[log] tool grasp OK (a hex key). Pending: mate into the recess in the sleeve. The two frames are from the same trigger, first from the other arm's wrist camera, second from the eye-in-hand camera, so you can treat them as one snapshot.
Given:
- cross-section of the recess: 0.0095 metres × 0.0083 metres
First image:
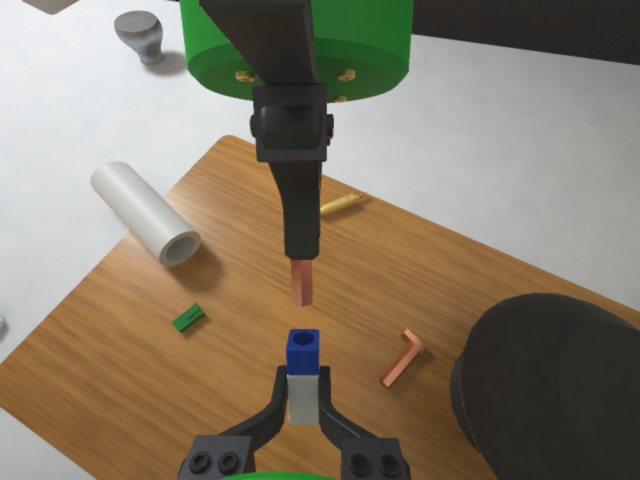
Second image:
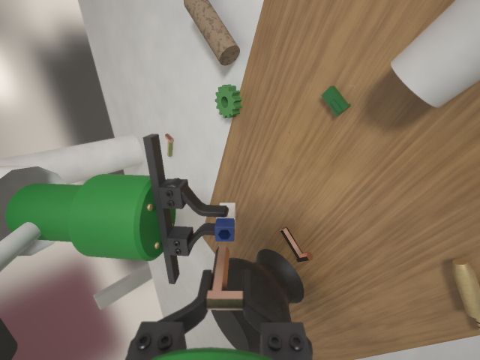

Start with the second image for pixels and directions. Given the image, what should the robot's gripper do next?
It's lined up and straight, so slide it straight in.
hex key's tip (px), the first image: [302, 302]
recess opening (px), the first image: [303, 338]
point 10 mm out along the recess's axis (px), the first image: [302, 315]
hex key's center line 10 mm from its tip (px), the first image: [302, 277]
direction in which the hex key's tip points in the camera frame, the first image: [0.01, 0.96, 0.27]
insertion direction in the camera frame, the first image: [0.00, 0.96, 0.27]
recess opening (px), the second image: [224, 234]
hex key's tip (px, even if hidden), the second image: [222, 249]
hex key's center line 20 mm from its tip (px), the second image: [219, 274]
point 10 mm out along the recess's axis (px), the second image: [223, 243]
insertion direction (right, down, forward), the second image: [0.01, -0.38, 0.92]
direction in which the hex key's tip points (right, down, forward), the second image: [0.01, -0.38, 0.92]
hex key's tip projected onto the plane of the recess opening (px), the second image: [224, 234]
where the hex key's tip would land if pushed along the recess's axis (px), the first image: [303, 338]
